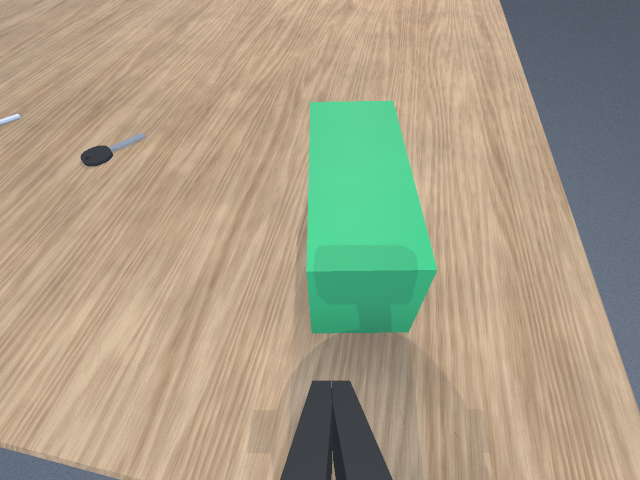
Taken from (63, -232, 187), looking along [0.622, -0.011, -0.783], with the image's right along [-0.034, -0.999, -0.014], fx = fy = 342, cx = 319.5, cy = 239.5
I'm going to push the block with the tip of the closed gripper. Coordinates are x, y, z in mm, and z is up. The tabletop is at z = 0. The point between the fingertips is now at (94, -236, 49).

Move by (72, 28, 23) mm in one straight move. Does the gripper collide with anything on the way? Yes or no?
No

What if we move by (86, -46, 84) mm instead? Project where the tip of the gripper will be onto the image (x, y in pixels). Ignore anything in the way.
(458, 62)

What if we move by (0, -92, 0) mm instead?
(576, 395)
